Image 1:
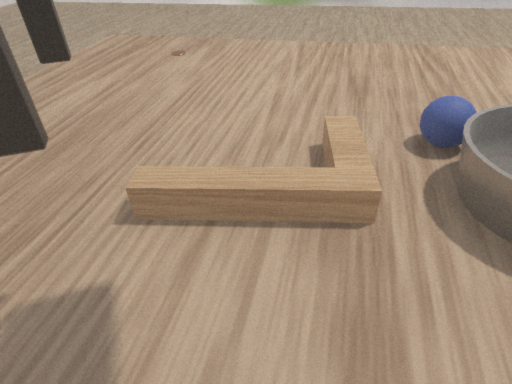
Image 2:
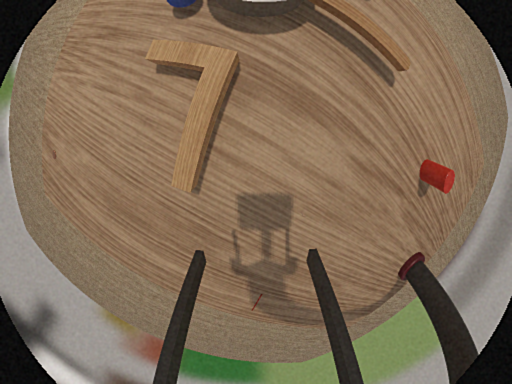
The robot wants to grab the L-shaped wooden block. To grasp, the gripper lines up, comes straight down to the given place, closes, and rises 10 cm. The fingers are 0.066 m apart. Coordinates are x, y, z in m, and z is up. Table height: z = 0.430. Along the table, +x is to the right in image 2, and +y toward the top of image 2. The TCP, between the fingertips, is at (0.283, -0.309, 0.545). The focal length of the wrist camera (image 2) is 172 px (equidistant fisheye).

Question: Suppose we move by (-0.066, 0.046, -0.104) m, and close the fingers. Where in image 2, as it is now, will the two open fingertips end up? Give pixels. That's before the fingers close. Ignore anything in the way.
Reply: (169, 155) and (224, 151)

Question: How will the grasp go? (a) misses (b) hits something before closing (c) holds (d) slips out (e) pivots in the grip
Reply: e
